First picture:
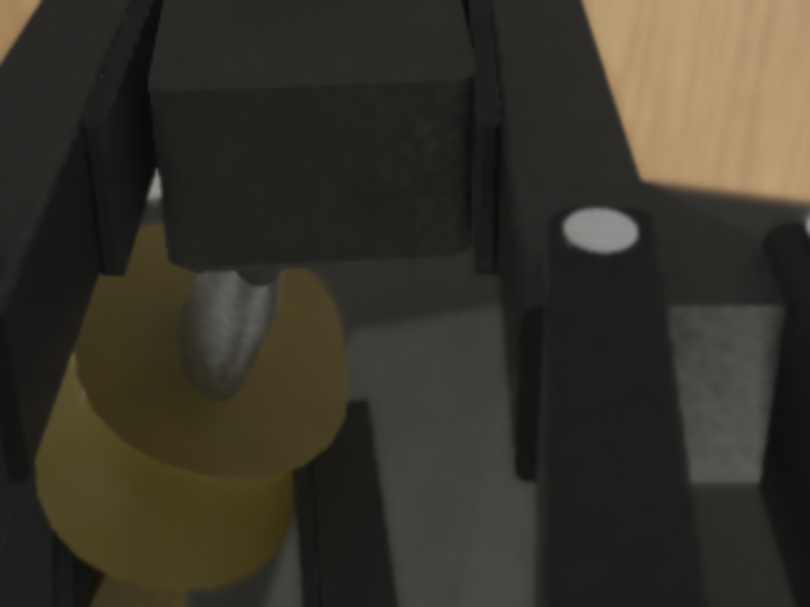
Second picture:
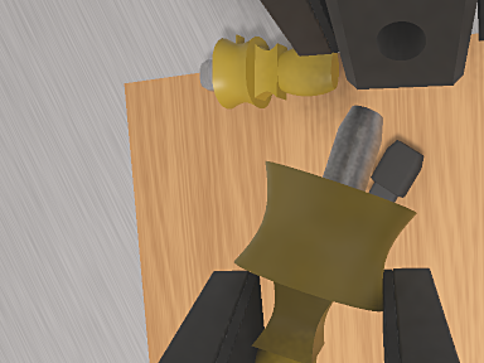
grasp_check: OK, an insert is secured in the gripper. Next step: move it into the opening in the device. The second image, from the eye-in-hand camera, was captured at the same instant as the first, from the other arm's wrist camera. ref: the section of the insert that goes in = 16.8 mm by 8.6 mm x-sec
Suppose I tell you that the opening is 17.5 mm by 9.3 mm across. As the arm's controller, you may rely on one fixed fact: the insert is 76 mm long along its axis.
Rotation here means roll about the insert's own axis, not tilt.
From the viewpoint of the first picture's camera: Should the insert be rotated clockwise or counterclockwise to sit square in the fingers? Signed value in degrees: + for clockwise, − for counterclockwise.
-1.4
